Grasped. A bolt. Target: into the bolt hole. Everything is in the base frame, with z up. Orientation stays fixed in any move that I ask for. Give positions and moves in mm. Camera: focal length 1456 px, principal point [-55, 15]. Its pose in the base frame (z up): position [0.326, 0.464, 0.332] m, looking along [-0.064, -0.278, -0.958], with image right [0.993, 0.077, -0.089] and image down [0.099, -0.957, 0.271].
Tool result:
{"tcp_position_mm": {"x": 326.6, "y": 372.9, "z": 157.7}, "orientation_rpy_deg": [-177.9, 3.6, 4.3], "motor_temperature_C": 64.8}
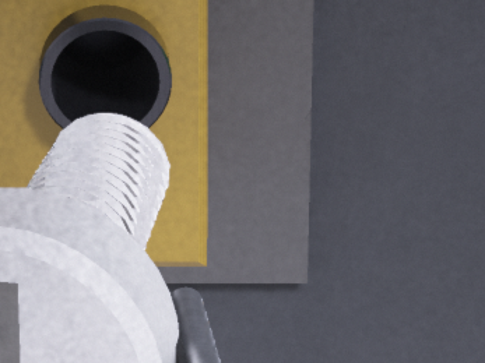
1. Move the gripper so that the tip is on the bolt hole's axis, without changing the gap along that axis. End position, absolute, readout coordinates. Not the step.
{"x": 326.6, "y": 372.8, "z": 157.7}

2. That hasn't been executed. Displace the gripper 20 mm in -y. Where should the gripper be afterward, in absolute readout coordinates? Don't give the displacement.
{"x": 326.6, "y": 352.9, "z": 157.7}
